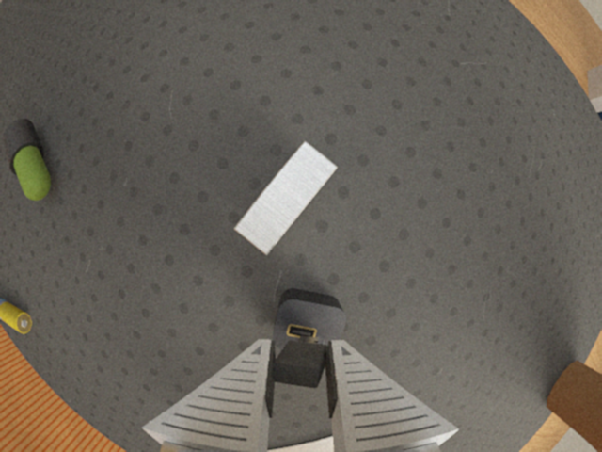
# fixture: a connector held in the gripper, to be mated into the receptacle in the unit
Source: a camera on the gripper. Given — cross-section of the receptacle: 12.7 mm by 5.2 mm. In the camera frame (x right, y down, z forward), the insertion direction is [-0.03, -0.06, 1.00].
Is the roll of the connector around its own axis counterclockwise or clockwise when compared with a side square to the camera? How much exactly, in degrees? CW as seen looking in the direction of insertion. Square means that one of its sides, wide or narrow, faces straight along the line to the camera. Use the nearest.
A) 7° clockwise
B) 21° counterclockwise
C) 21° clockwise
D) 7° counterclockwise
B

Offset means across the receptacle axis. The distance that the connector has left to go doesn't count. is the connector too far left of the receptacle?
no

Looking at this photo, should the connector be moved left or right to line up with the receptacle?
It should be moved left.

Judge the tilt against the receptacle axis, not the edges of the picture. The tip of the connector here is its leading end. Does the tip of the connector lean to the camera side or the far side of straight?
It leans to the far side, by 7°.

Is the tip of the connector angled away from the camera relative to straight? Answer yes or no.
yes

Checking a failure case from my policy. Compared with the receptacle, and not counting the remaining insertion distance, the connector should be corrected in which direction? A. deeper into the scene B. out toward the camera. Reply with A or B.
B

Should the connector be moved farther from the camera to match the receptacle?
No

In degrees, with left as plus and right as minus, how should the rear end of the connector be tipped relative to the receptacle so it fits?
-14°

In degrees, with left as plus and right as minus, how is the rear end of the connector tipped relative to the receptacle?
+14°

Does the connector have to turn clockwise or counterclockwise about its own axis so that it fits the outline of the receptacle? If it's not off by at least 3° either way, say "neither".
Clockwise

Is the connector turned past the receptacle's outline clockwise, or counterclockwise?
counterclockwise

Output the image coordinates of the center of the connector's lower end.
(312,340)

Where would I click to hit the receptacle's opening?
(301,332)

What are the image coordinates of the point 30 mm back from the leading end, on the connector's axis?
(297,370)

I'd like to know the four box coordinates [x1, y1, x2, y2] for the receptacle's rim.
[288, 325, 315, 338]

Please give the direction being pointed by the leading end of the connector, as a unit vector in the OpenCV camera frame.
[0.23, 0.03, 0.97]

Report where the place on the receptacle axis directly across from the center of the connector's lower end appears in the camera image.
(301,334)

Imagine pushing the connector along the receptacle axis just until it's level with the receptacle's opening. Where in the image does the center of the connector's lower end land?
(312,337)
